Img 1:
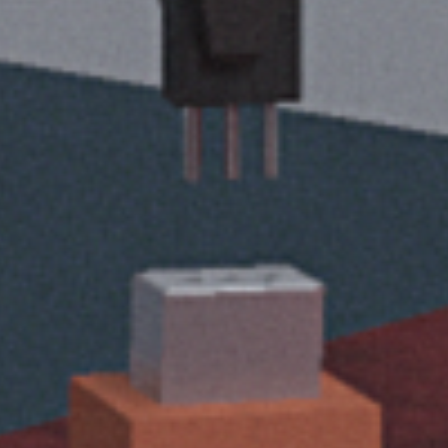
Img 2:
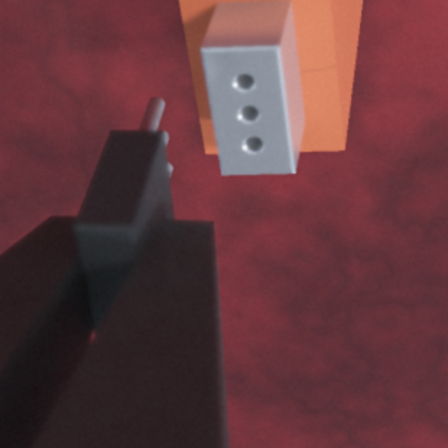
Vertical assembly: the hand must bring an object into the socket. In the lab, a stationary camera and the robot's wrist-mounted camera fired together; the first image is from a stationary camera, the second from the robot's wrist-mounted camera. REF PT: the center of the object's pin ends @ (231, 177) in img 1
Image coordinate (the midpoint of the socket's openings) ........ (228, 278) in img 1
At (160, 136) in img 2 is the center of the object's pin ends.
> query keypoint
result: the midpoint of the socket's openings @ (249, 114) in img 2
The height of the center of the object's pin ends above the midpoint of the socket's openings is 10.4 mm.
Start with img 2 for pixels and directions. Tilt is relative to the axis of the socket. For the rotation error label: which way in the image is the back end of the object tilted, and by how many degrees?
Right, 2°
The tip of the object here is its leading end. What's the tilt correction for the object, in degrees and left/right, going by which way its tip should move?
2° right
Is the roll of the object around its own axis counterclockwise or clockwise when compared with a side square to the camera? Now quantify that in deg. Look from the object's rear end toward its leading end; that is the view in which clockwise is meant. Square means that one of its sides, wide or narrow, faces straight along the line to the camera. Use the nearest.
20° counterclockwise
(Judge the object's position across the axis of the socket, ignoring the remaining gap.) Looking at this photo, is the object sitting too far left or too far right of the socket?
It's sitting too far left.
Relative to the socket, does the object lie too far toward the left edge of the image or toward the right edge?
It lies too far toward the left edge.
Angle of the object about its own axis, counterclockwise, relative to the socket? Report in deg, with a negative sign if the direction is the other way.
-4
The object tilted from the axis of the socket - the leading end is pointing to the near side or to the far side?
near side
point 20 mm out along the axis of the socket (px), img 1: (234, 114)
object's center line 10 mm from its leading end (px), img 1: (231, 97)
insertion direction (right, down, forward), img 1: [-0.03, 1.00, 0.02]
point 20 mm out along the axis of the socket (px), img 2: (224, 205)
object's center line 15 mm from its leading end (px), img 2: (135, 214)
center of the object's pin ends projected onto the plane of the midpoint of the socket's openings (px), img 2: (177, 93)
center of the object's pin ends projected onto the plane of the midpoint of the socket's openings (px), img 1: (228, 260)
